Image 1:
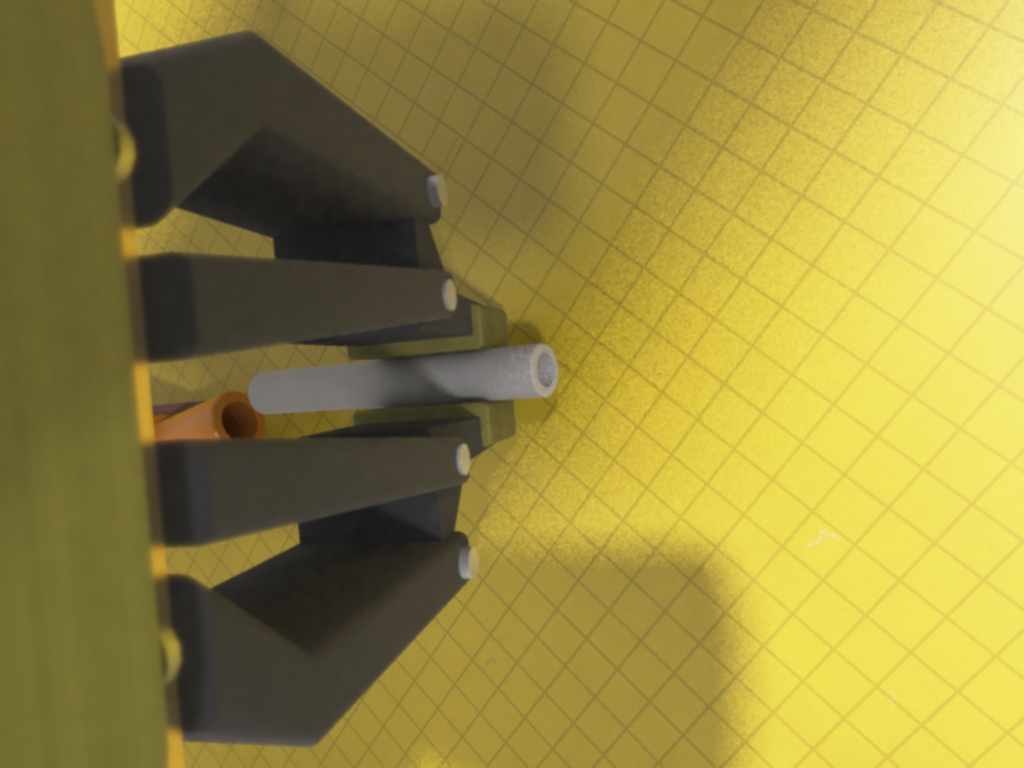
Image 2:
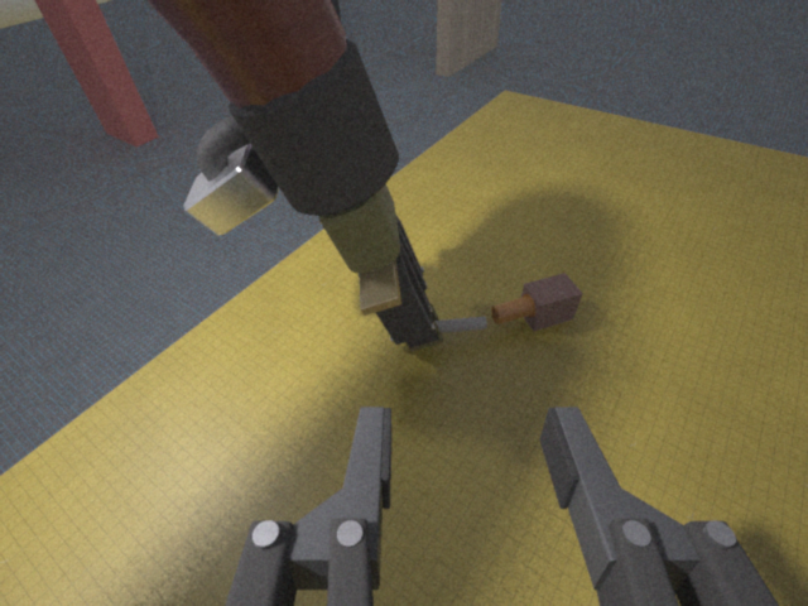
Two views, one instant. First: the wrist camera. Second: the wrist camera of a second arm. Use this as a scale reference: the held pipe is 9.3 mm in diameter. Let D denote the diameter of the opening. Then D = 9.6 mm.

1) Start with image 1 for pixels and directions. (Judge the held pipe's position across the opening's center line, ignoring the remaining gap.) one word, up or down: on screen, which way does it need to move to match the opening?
down

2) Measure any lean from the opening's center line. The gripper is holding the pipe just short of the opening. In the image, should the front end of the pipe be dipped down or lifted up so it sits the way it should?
down

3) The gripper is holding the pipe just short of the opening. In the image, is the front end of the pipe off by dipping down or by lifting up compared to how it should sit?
up

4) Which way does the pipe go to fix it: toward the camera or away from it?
Toward the camera, 1.3 mm.
